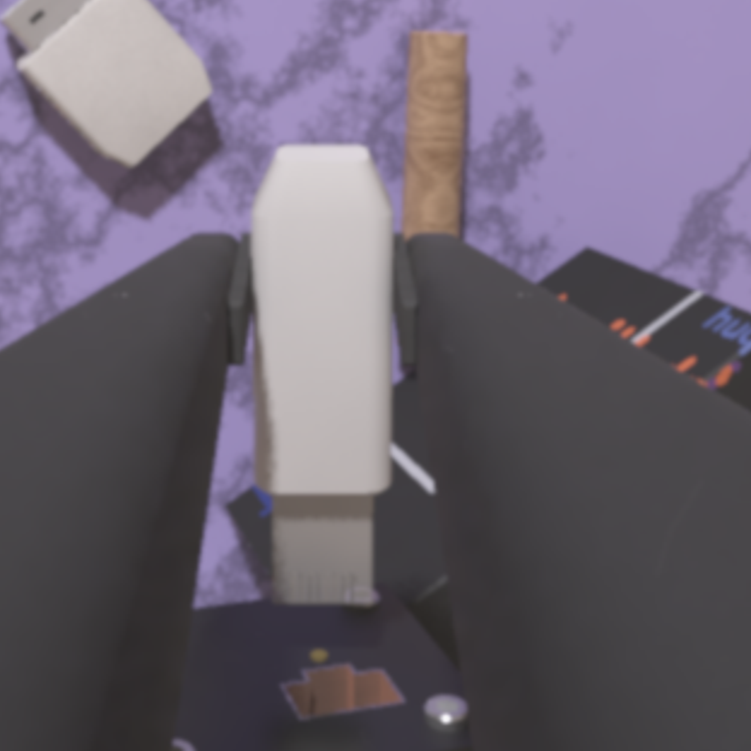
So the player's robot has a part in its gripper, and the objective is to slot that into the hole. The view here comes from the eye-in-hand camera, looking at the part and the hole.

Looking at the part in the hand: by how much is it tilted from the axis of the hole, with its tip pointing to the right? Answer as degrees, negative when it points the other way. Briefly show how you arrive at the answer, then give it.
Tip at (322, 590)
50 mm back along its center line: (322, 184)
If it were straight, that would be at (330, 177)
The difference has a component of 7.7 px to the left
At about 8.66 px/mm, that's 7.7 / 8.66 = 0.9 mm
Its tail end leans asin(0.9 / 50) = 1° that way, so its tip points to the right
Final answer: 1
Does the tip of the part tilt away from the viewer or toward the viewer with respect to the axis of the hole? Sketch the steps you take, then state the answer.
If it were straight, the part would be seen about 65° from end-on
It's seen about 60° from end-on
Its tail end leans 65 - 60 = 5° toward the viewer, so its tip points away from the viewer
Final answer: Away
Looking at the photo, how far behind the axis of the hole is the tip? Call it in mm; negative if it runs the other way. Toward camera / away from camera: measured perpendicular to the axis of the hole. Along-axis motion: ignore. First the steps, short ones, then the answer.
Tip at (322, 590), hole at (342, 693)
Gap along the axis ≈ 8.7 mm
Pushed straight in, it lands at (321, 660)
Its miss has a component of 32.3 px away from the viewer
Scale that way ≈ 4.41 px/mm
Offset = 32.3 / 4.41 = 7.3 mm
Final answer: 7.3
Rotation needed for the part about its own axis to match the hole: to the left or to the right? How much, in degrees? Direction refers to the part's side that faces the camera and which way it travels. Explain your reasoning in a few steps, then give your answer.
Across its tip, its midline runs from (274, 590) to (370, 590)
Matched to the hole, that would run from (276, 598) to (367, 582)
So it's rolled about 18° to the left
Final answer: Right, 18°
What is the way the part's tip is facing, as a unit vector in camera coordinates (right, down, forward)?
[0.00, 0.99, 0.16]
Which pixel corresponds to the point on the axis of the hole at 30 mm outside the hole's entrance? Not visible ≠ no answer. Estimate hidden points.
(347, 438)
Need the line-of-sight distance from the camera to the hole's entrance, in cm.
17.3 cm
